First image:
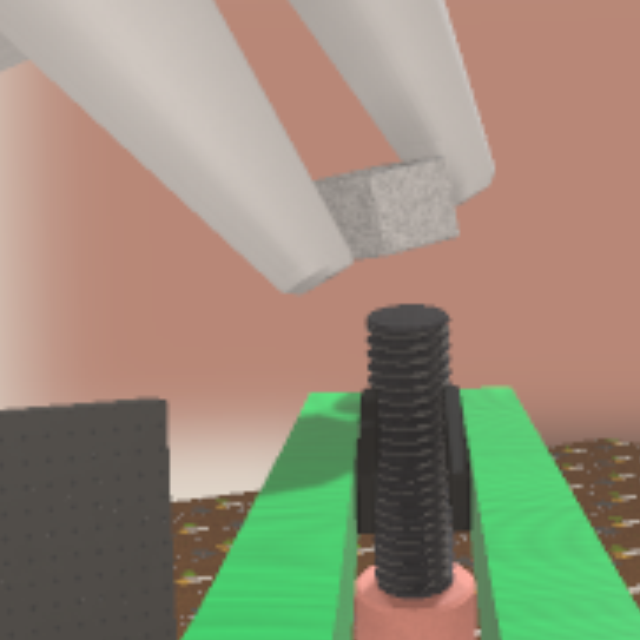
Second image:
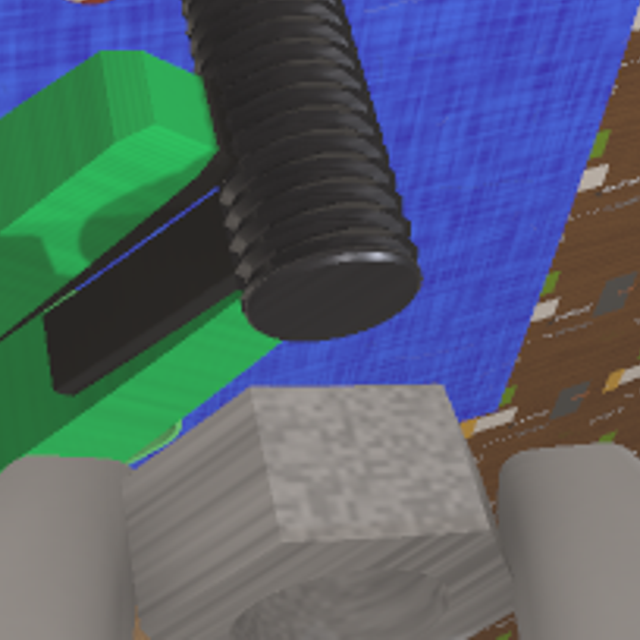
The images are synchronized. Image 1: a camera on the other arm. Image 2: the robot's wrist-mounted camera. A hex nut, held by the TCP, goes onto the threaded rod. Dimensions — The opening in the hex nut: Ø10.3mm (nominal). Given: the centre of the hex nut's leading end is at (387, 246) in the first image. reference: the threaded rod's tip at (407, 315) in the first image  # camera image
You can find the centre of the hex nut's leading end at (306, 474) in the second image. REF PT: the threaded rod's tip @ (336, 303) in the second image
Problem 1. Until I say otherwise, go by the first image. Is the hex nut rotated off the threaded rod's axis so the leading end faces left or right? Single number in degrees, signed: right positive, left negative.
9

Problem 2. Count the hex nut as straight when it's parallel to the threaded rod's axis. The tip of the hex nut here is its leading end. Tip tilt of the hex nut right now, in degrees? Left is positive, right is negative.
-9°

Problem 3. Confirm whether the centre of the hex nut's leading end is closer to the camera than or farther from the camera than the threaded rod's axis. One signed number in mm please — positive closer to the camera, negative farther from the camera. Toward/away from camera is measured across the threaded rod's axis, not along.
3.0

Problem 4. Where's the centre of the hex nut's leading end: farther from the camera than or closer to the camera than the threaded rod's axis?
Closer

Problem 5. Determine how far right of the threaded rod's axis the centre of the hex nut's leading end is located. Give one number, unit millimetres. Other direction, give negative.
-2.0

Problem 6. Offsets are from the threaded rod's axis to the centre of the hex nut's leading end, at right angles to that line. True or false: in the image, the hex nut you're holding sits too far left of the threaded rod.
True

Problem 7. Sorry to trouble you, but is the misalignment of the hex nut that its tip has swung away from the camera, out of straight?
No

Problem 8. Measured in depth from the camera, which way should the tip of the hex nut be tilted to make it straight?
Away from the camera
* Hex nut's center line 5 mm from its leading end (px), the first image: (378, 202)
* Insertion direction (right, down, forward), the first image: [0.05, 0.97, 0.23]
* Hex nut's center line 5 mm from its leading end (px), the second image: (325, 559)
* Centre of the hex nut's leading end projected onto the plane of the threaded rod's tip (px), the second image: (270, 320)
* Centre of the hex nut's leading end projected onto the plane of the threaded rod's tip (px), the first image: (390, 323)
